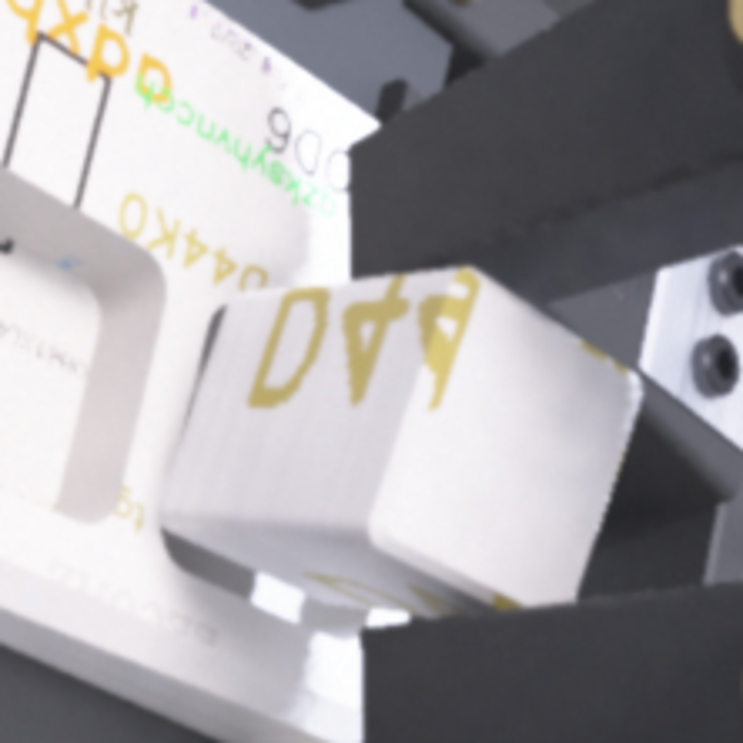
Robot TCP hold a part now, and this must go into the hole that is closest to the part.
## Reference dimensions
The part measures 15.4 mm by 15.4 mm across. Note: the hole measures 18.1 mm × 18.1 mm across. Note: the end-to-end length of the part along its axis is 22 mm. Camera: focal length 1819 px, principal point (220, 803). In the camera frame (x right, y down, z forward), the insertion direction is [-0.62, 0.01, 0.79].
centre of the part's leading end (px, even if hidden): (281, 453)
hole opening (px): (291, 476)
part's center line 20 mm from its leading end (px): (495, 457)
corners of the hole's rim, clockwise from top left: (216, 288), (415, 404), (363, 652), (153, 557)
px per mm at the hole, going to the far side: 11.6
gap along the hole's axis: 2.0 mm
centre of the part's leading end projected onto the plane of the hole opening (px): (261, 458)

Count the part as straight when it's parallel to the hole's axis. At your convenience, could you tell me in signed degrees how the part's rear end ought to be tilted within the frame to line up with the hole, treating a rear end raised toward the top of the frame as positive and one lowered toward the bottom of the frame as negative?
+9°

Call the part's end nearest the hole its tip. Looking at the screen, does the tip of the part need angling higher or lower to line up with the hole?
Lower

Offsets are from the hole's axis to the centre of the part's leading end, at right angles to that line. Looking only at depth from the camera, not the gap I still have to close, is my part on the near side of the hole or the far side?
It's on the near side.

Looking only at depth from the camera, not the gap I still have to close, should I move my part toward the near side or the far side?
Toward the far side.

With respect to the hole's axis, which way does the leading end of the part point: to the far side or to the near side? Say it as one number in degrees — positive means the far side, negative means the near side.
6

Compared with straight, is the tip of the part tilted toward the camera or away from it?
The tip is tilted 6° away from the camera.

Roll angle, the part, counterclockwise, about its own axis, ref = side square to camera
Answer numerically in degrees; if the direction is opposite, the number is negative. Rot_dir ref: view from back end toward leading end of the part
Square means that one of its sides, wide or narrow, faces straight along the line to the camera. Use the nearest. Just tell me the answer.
-22

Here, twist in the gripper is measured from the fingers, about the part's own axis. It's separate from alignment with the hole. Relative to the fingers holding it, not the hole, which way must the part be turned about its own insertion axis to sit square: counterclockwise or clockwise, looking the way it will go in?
Counterclockwise

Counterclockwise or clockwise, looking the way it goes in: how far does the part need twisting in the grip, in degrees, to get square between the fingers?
counterclockwise, 18 degrees
